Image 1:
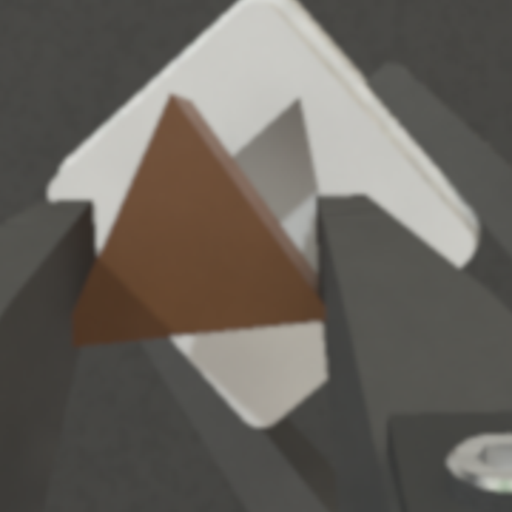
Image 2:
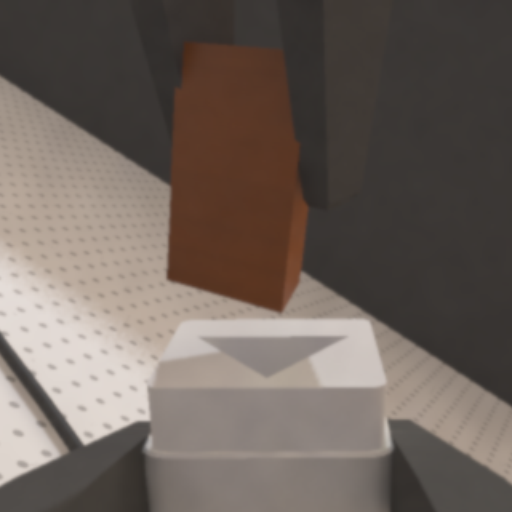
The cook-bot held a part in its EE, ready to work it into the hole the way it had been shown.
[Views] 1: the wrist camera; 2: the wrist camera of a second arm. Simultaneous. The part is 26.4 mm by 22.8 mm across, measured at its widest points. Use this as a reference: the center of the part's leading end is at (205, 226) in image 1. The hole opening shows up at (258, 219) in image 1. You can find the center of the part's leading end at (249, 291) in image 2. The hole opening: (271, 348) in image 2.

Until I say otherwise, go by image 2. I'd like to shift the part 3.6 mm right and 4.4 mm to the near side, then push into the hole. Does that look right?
No. Tilt the part's tail end 6.9 deg left, pivoting on its leading end. Twist it 24.2 deg clockwise, as seen from its tail end. Then make that move, and slide it straight in.
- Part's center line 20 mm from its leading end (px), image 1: (197, 239)
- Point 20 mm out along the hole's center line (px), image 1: (242, 245)
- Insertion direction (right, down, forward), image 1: [0.09, -0.17, 0.98]
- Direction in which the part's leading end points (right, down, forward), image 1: [0.00, -0.09, 1.00]
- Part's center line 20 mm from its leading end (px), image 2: (259, 173)
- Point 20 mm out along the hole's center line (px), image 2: (268, 234)
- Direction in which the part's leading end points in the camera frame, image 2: [-0.11, 0.91, 0.41]
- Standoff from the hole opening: 9.5 mm
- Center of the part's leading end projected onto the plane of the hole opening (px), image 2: (251, 342)
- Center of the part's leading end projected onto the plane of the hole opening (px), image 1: (214, 215)
